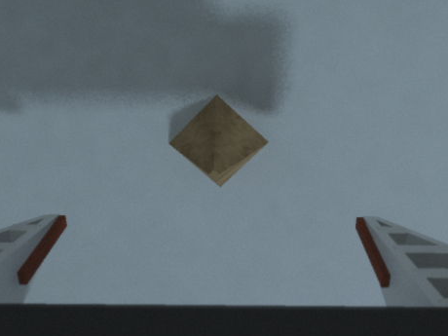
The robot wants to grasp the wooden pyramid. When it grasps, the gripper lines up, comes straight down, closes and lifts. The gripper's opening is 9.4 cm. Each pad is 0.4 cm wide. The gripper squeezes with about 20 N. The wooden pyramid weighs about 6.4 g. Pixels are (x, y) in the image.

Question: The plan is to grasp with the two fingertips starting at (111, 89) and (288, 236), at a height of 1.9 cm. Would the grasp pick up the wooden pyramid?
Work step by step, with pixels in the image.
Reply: Way in: clear.
The fingers overlap it by 0.9 cm from their tips.
Width at the pads: 1.2 cm
Once gripped, the pads press on it about 25° from head-on.
Weight: about 6.4 g
Center of mass: (217, 150), 0.5 cm horizontally from the middle of where it's gripped
The pads can hold that.
Answer: Yes.
